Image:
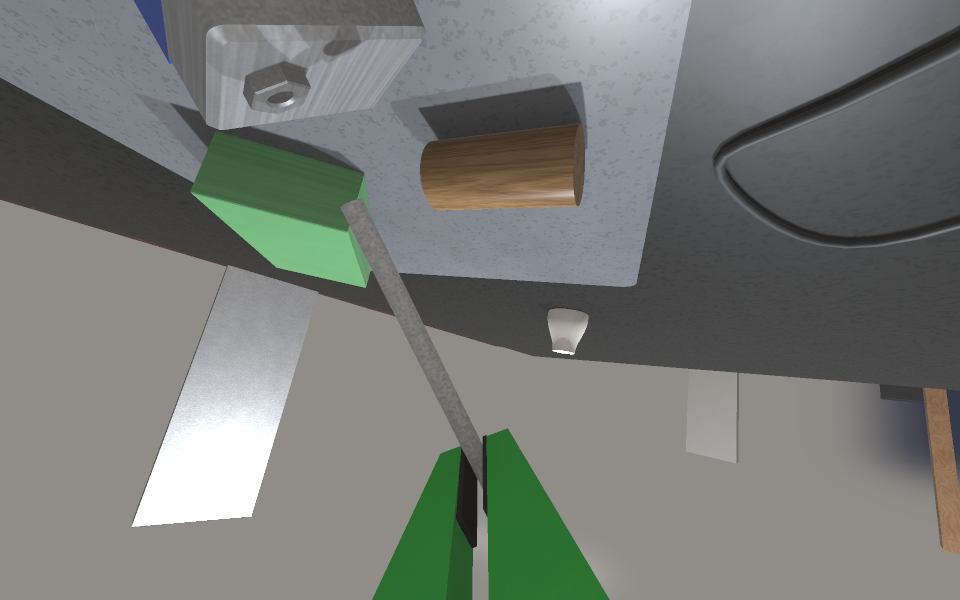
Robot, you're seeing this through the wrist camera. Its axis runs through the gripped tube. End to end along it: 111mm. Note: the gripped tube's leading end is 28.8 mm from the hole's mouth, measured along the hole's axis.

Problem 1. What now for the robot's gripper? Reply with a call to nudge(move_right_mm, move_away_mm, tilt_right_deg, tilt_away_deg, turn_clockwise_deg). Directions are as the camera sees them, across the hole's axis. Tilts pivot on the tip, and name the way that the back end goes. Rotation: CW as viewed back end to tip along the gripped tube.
nudge(-3.9, 2.4, 0, 0, 0)
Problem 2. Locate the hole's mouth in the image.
[282, 99]
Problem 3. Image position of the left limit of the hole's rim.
[269, 103]
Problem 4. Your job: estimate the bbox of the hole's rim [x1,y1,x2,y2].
[269, 92, 294, 106]
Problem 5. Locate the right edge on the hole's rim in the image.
[294, 95]
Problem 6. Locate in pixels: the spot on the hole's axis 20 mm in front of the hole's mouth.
[321, 177]
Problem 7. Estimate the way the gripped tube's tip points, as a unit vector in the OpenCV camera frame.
[-0.39, -0.89, -0.22]
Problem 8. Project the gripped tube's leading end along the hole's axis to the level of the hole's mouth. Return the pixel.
[295, 90]
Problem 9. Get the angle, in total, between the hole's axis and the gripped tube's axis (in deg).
0°
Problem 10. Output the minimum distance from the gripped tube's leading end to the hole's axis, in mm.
4.5 mm
